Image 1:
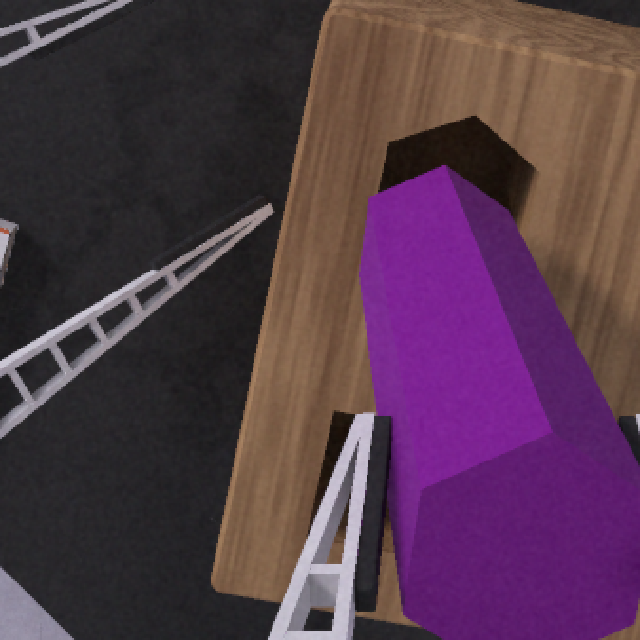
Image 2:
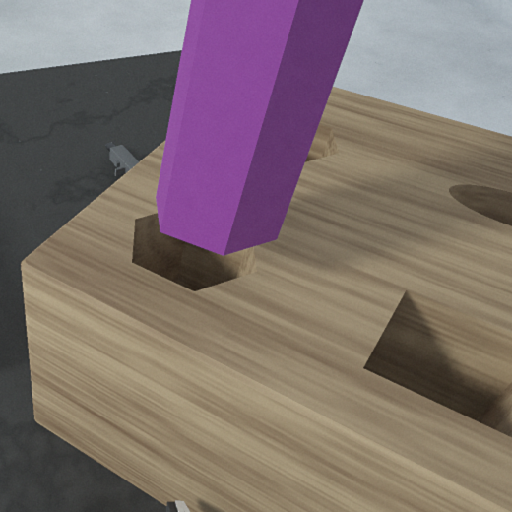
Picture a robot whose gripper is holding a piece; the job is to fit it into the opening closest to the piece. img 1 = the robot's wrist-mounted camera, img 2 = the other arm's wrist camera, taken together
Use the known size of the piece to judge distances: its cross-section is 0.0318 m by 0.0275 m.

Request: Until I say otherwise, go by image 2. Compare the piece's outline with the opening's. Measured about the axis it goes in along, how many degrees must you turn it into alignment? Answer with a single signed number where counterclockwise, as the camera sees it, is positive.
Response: -4.5 degrees

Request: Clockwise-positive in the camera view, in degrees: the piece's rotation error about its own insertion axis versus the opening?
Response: -4.5°

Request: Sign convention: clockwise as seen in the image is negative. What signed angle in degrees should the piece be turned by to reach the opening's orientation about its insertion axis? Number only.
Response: -4.5

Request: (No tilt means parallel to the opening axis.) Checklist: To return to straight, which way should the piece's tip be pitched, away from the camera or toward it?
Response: The tip should be pitched 5.6° away from the camera.

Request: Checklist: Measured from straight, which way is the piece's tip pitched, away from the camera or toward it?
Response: The tip is pitched 5.6° toward the camera.

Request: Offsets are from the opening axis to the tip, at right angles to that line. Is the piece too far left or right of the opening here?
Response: right

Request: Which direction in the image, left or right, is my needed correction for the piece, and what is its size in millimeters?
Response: Left, 3.7 mm

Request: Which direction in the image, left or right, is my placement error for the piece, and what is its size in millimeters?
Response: Right, 3.7 mm

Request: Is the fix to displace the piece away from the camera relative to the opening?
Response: Yes

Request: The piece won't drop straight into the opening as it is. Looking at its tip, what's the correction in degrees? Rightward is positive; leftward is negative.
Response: +1.9°
